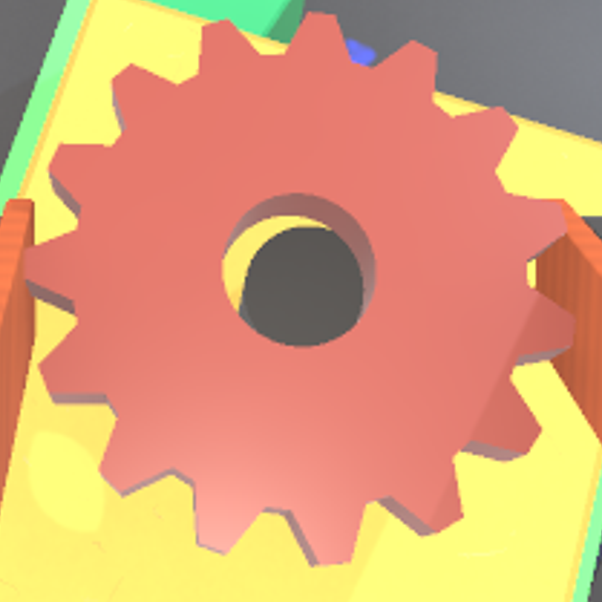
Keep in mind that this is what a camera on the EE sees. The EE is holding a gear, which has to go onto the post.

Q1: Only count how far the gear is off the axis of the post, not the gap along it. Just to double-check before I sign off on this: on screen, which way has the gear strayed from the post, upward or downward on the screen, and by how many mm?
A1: Downward, 0.9 mm
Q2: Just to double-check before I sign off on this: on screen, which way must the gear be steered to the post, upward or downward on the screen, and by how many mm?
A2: Upward, 0.9 mm
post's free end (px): [310, 291]
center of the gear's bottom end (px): [291, 287]
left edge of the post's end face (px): [243, 291]
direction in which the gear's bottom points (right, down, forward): [0.00, 0.39, 0.92]
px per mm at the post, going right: 11.9
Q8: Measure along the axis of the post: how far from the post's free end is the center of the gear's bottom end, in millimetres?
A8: Hard to tell when looking along the axis: about 0 to 10 mm. A look from the side would help.
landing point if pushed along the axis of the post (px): [285, 302]
